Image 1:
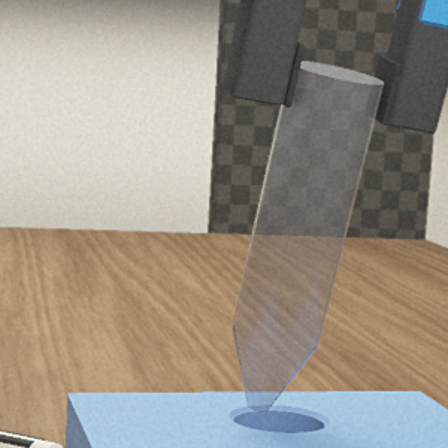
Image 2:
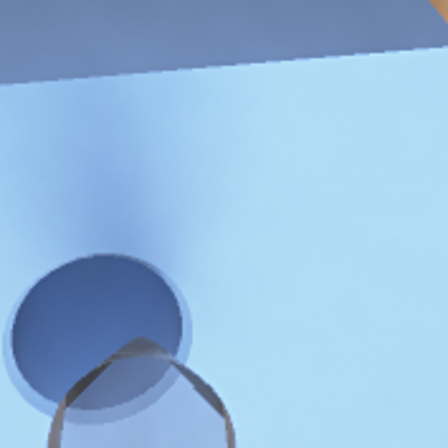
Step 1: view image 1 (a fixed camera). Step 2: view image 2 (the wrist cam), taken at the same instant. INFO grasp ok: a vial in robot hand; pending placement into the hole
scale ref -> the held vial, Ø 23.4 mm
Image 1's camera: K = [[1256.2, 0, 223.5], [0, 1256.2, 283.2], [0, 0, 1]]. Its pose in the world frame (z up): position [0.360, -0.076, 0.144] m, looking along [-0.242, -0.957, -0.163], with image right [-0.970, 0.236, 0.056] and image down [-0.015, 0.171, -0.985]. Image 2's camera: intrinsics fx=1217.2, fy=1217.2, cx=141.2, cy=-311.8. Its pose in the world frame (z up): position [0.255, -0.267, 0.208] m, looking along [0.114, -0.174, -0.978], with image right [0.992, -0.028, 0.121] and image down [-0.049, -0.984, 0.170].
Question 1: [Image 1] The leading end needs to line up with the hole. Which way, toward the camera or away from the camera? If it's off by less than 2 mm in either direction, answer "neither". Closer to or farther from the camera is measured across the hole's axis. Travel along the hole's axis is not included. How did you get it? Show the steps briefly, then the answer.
Image 1: leading end at (257, 406), hole at (279, 418)
Image 2: leading end at (141, 357), hole at (98, 339)
Let g be the gap along the axis, d the offset away from image 1's camera, and s the offset to the right in image 1
s ≈ -5.9 mm
In image 1 it looks 2.7 mm out along the axis: 0.96 g + 0.26 d = 2.7
In image 2 it looks 3.1 mm out along the axis: 0.62 g + 0.73 d - 0.28 s = 3.1
Solving: g = 3.0 mm, d = -0.5 mm
Final answer: neither
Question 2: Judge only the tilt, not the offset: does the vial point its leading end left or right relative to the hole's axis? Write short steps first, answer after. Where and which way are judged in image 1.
Leading end at (257, 406)
50 mm back along its center line: (300, 229)
If it were straight, that would be at (269, 220)
The difference has a component of 31.0 px right
At about 3.89 px/mm, that's 31.0 / 3.89 = 8.0 mm
Its tail end leans asin(8.0 / 50) = 9° that way, so its leading end points left
Final answer: Left
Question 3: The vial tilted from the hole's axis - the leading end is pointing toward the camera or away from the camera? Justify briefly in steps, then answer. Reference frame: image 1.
If it were straight, the vial would be seen about 75° from end-on
It's seen about 68° from end-on
Its tail end leans 75 - 68 = 7° toward the camera, so its leading end points away from the camera
Final answer: Away
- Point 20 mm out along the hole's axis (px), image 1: (284, 345)
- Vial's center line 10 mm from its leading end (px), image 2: (141, 399)
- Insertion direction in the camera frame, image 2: [-0.12, -0.17, 0.98]
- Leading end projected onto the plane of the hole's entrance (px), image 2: (139, 343)
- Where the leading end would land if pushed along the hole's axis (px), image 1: (257, 417)
